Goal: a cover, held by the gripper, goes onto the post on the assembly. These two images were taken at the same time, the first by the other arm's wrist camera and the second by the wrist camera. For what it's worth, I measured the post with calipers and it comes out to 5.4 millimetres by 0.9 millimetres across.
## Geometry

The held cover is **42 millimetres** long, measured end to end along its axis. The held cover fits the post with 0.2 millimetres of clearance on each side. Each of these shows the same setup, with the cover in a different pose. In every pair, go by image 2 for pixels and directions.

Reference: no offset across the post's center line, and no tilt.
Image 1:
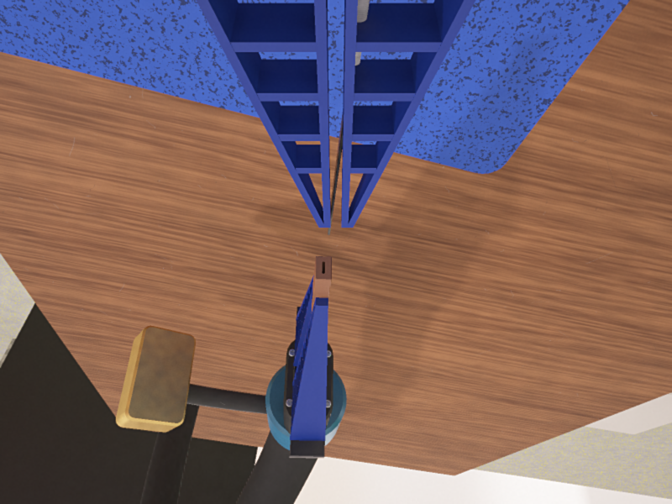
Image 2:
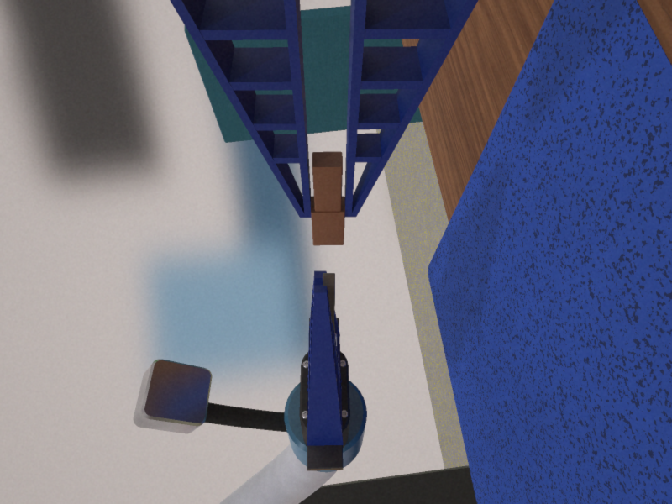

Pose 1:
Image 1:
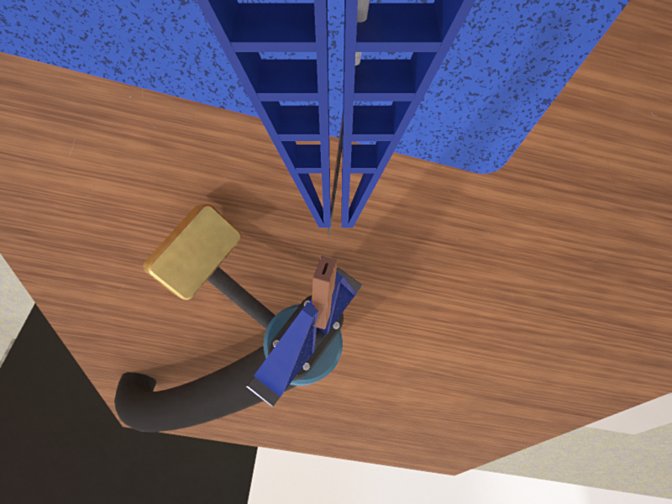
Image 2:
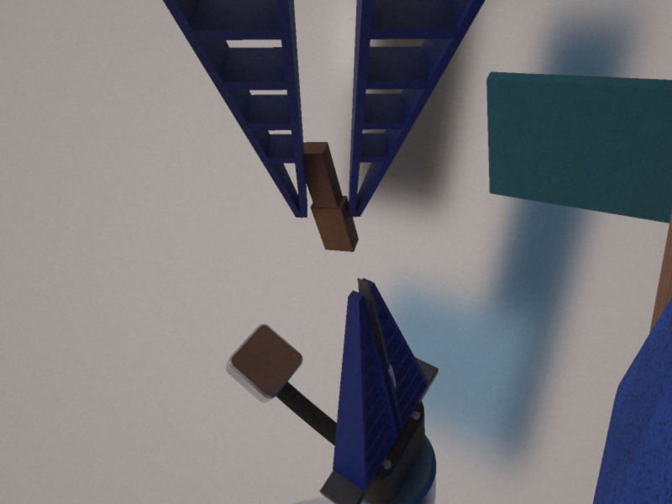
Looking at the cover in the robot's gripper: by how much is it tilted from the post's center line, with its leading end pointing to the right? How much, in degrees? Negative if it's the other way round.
1
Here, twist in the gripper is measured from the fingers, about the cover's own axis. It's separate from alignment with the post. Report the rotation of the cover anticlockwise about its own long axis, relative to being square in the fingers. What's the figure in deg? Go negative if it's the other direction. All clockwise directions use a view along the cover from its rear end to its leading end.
-19
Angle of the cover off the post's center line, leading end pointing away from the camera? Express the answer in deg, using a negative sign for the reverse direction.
-4
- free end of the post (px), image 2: (362, 280)
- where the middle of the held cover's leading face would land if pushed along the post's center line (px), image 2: (350, 275)
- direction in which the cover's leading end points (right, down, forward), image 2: [0.23, 0.68, 0.69]

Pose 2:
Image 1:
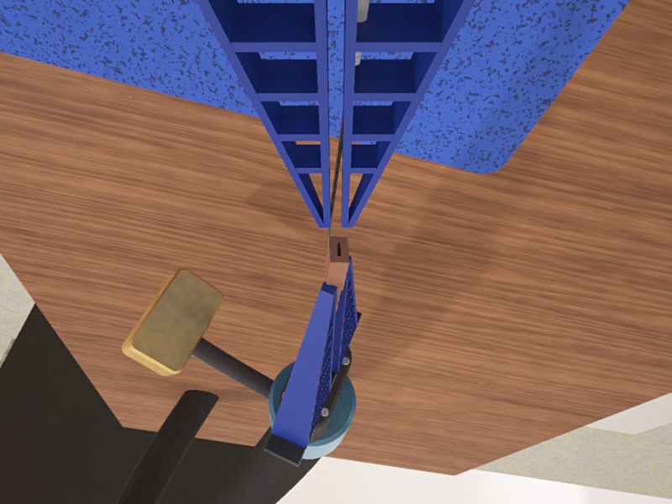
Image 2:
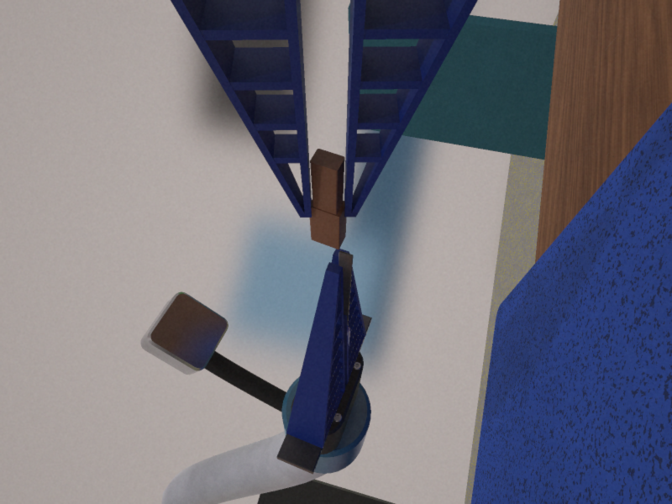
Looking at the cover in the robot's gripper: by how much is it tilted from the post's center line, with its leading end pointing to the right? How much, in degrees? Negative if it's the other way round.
0
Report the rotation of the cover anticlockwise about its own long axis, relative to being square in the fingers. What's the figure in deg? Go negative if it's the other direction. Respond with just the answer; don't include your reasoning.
-24
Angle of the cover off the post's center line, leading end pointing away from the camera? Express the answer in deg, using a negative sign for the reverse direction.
0
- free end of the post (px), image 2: (346, 253)
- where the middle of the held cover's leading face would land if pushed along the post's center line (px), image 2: (328, 238)
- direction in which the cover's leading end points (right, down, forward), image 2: [-0.01, 0.52, 0.85]

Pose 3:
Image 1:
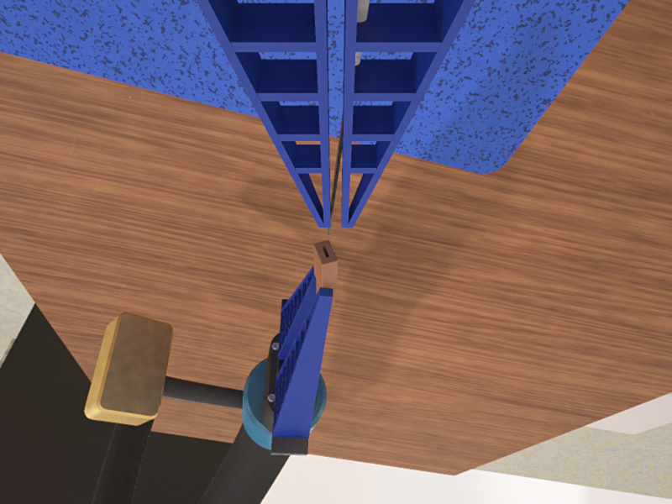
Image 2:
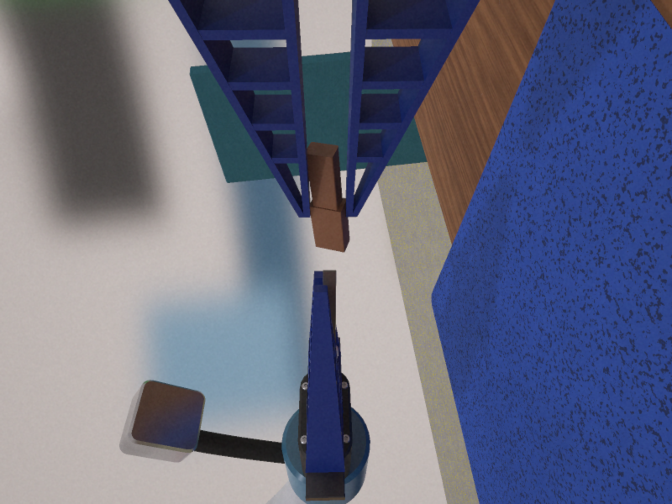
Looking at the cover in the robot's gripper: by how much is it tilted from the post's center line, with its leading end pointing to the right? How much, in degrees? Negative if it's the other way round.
5
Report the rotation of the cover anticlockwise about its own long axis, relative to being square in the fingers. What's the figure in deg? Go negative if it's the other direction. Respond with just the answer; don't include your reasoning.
-20
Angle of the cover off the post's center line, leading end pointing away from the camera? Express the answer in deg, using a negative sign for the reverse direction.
-4
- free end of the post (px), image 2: (329, 270)
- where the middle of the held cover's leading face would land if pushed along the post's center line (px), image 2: (332, 270)
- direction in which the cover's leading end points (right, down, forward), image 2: [0.07, 0.65, 0.76]

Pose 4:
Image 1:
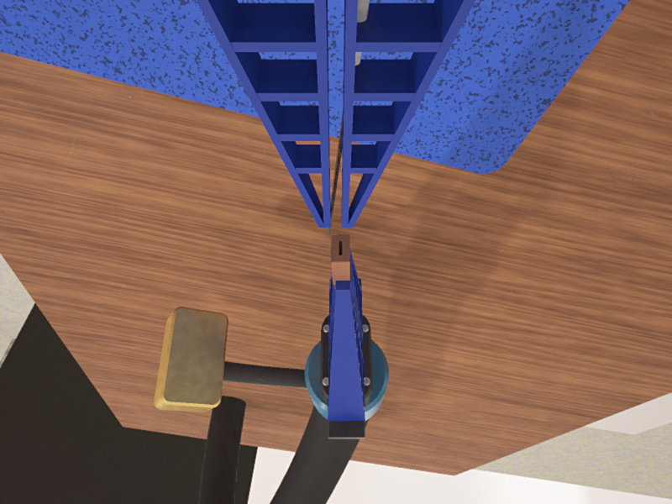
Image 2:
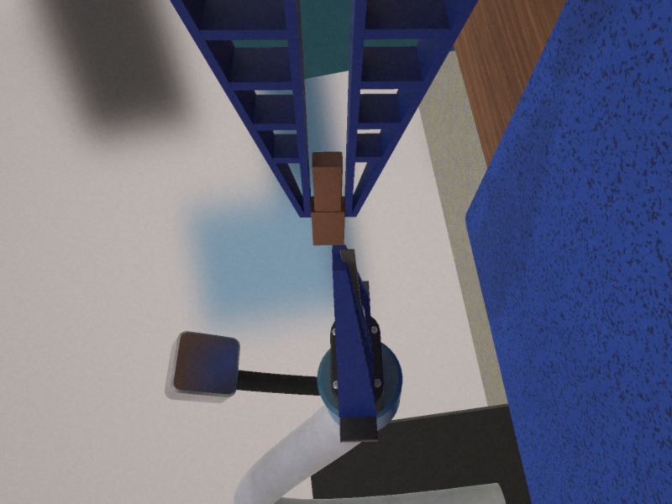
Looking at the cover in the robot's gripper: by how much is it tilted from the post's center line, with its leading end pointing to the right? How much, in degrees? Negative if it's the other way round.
-6
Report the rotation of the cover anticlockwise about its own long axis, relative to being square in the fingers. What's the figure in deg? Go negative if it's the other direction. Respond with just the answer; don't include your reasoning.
0
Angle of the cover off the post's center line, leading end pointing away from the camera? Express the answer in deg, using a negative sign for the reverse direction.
-6
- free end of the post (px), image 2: (347, 250)
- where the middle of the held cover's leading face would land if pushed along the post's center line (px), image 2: (328, 240)
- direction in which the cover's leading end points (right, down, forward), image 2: [-0.01, 0.52, 0.85]
